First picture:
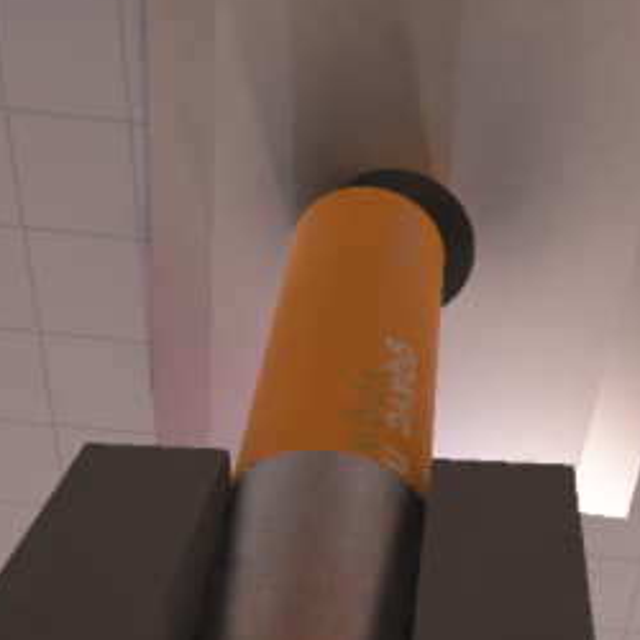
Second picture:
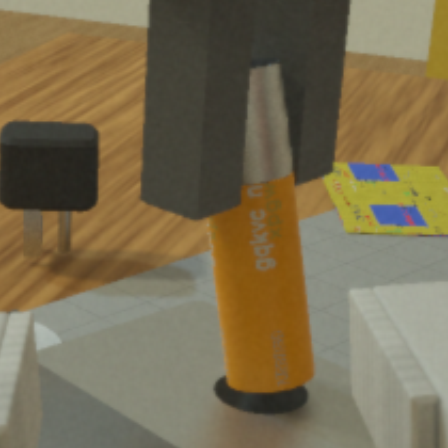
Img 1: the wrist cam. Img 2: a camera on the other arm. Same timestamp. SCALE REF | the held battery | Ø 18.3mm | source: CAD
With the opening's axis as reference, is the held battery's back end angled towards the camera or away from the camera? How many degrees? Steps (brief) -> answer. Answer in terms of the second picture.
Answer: If it were straight, the held battery would be seen about 63° from end-on
It's seen about 70° from end-on
Its back end leans 70 - 63 = 7° away from the camera, so its tip points towards the camera
So: Away, 7°

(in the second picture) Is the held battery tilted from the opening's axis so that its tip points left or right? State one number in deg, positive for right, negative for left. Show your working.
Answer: Tip at (271, 378)
30 mm back along its center line: (254, 238)
If it were straight, that would be at (283, 243)
The difference has a component of 28.9 px left
At about 5.01 px/mm, that's 28.9 / 5.01 = 5.8 mm
Its back end leans asin(5.8 / 30) = 11° that way, so its tip points right
So: 11

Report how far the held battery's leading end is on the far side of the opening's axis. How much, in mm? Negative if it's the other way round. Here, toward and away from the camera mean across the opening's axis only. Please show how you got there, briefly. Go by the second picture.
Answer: The second picture: tip at (271, 378), opening at (261, 391)
The first picture: tip at (369, 252), opening at (395, 247)
Let g be the gap along the axis, d the offset away from the second picture's camera, and s the offset to the right in the second picture
s ≈ 1.8 mm
In the second picture it looks 2.9 mm out along the axis: 0.89 g + 0.46 d = 2.9
In the first picture it looks -3.0 mm across the axis (right is positive): -0.67 d - 0.75 s = -3.0
Solving: g = 2.0 mm, d = 2.5 mm
So: 2.5
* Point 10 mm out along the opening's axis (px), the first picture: (388, 279)
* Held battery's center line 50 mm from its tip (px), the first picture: (318, 583)
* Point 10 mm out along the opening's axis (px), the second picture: (264, 347)
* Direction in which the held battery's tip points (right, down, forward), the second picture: [0.13, 0.96, 0.24]
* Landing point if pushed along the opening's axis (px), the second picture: (270, 386)
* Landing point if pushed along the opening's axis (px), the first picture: (370, 246)

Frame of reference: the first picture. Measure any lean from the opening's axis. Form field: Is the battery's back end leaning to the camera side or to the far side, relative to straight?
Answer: The back end leans 12° to the far side.

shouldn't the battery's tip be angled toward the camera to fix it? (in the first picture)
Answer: no
